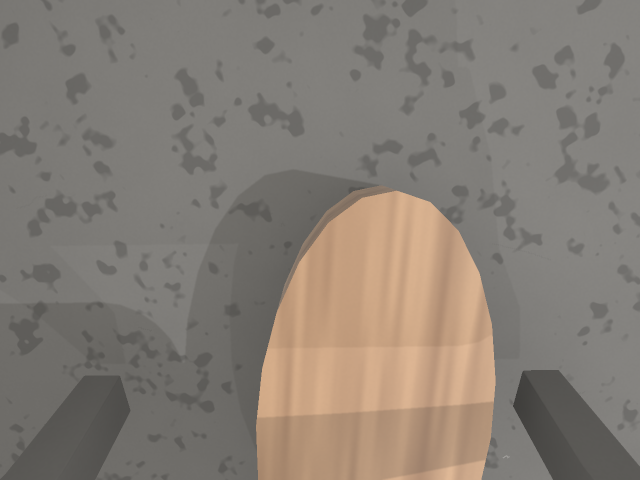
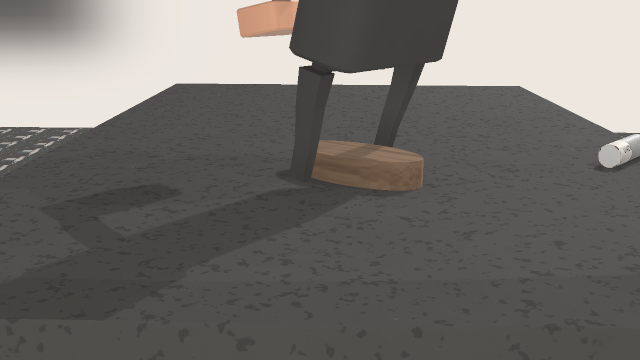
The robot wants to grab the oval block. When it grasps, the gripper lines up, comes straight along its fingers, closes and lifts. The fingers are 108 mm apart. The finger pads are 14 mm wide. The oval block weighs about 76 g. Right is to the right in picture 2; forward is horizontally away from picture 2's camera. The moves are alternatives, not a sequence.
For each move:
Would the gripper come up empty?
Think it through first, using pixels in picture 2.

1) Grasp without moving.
Open fingertips: [303, 176] and [378, 154]
Their height above the table: 12 mm
Way in: clear.
The fingers overlap it by 13 mm from their tips.
Width at the pads: 59 mm
Once gripped, the pads press on it head-on.
Weight: about 76 g
Center of mass: [357, 163]
The pads can hold that.
Answer: No.

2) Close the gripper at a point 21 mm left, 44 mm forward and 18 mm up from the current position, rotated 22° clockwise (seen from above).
Open fingertips: [262, 139] and [368, 128]
Their height above the table: 30 mm
Way in: clear.
Between the pads: nothing. They close 6 mm short of it.
Answer: Yes.

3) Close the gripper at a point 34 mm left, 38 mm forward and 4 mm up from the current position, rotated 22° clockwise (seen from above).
Open fingertips: [246, 156] and [353, 144]
Their height above the table: 16 mm
Way in: clear.
The fingers overlap it by 8 mm from their tips.
They meet a corner or a slope.
That's too steep for friction to hold.
Answer: Yes.

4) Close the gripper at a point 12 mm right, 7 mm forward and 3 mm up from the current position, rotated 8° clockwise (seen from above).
Open fingertips: [312, 169] and [398, 150]
Their height above the table: 15 mm
Way in: clear.
The fingers overlap it by 10 mm from their tips.
Width at the pads: 58 mm
Once gripped, the pads press on it head-on.
Weight: about 76 g
Center of mass: [357, 163]
The pads can hold that.
Answer: No.

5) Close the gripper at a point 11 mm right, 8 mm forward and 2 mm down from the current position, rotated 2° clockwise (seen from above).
Open fingertips: [315, 177] and [391, 155]
Their height above the table: 10 mm
Way in: clear.
The fingers overlap it by 15 mm from their tips.
Width at the pads: 58 mm
Once gripped, the pads press on it head-on.
Weight: about 76 g
Center of mass: [357, 163]
The pads can hold that.
Answer: No.

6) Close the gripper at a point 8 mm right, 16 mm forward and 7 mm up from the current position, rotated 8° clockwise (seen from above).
Open fingertips: [307, 162] and [393, 144]
Their height above the table: 19 mm
Way in: clear.
The fingers overlap it by 6 mm from their tips.
Width at the pads: 58 mm
Once gripped, the pads press on it head-on.
Weight: about 76 g
Center of mass: [357, 163]
The pads can hold that.
Answer: No.
